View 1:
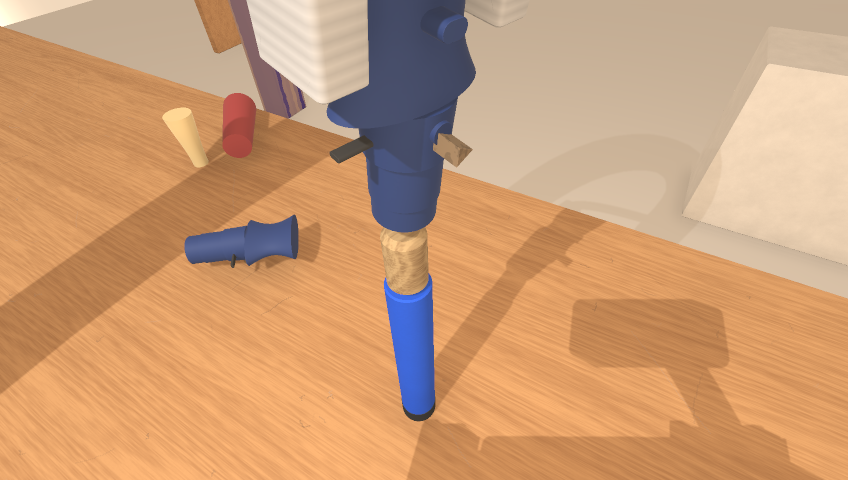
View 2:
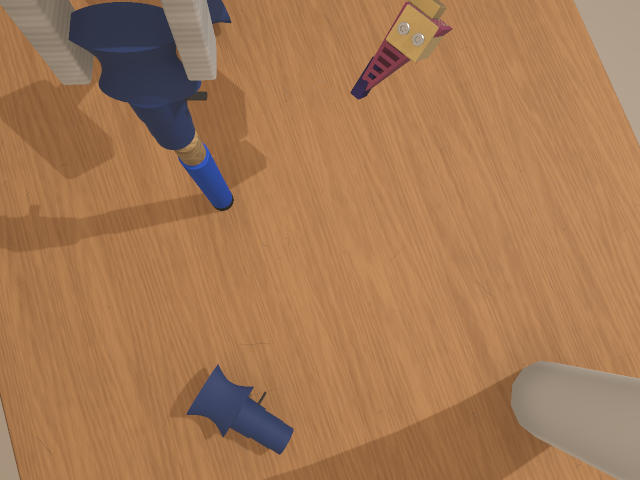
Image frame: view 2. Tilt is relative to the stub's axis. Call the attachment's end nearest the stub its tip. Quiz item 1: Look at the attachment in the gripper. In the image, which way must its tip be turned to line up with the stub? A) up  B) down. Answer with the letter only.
A

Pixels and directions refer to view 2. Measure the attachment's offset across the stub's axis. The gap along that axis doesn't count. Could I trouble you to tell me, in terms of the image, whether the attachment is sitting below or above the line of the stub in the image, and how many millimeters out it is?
Below, 0.8 mm

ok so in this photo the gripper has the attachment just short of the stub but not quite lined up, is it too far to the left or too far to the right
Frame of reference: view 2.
too far to the left

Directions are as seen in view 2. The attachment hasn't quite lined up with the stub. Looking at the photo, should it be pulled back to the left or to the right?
It should be pulled back to the right.

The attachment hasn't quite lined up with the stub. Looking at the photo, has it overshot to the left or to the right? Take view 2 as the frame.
It has overshot to the left.
